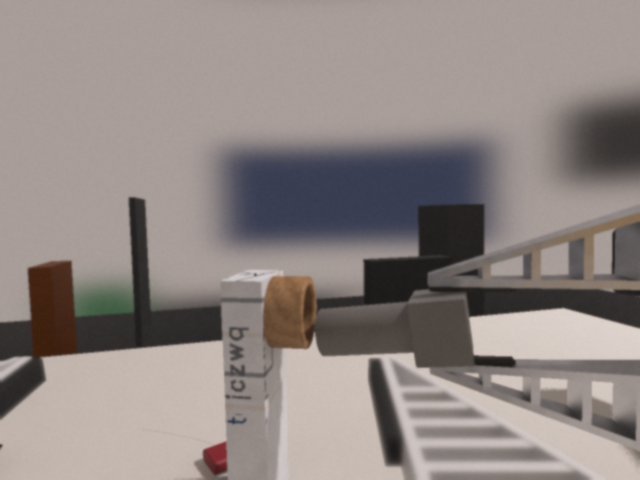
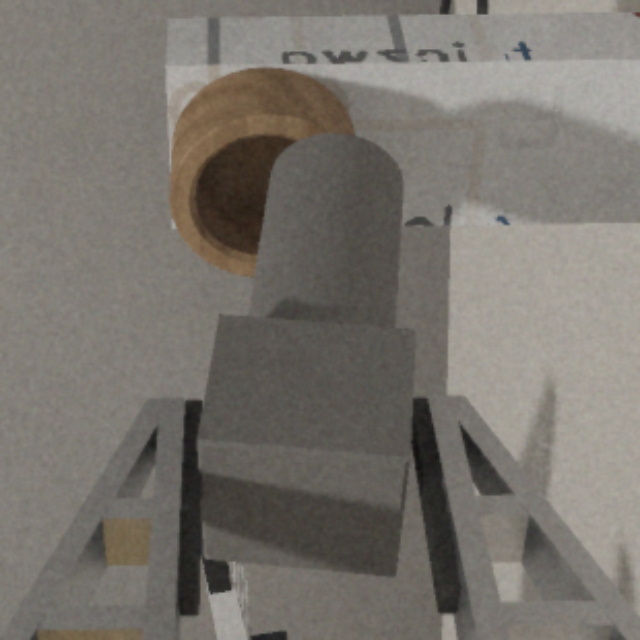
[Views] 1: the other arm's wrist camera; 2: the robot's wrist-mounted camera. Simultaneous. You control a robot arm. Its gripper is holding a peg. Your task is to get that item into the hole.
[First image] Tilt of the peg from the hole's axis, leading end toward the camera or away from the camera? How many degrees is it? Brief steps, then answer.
If it were straight, the peg would be seen about 80° from end-on
It's seen about 69° from end-on
Its back end leans 80 - 69 = 11° toward the camera, so its leading end points away from the camera
Answer: Away, 11 degrees
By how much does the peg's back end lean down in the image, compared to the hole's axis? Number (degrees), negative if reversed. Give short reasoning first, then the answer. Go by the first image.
Leading end at (323, 332)
50 mm back along its center line: (444, 325)
If it were straight, that would be at (445, 336)
The difference has a component of 11.8 px up in the image
At about 2.6 px/mm, that's 11.8 / 2.6 = 4.5 mm
Its back end leans asin(4.5 / 50) = 5° that way, so its leading end points down in the image
Answer: -5
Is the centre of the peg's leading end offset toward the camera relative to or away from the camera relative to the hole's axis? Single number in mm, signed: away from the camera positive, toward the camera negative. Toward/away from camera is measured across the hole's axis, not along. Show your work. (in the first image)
The first image: leading end at (323, 332), hole at (309, 312)
The second image: leading end at (336, 185), hole at (266, 201)
Let g be the gap along the axis, d the offset away from the first image's camera, and s the offset downward in the first image
s ≈ 8.2 mm
In the first image it looks 6.2 mm out along the axis: 0.98 g + 0.21 d - 0.01 s = 6.2
In the second image it looks -1.7 mm out along the axis: 0.55 g - 0.79 d + 0.26 s = -1.7
Solving: g = 4.7 mm, d = 8.1 mm
Answer: +8.1
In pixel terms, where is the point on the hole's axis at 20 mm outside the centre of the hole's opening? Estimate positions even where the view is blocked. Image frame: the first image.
(358, 313)
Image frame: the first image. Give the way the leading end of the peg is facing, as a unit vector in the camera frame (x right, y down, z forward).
[-0.93, 0.13, 0.34]
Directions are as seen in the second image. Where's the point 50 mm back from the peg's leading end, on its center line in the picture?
(307, 454)
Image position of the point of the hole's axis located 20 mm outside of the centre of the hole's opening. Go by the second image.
(271, 278)
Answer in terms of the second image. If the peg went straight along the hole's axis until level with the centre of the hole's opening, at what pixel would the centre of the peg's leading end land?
(334, 168)
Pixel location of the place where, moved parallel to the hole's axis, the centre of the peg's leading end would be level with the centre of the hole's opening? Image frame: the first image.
(312, 332)
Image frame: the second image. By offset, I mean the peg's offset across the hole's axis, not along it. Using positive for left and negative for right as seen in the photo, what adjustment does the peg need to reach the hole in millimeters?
+10.6 mm
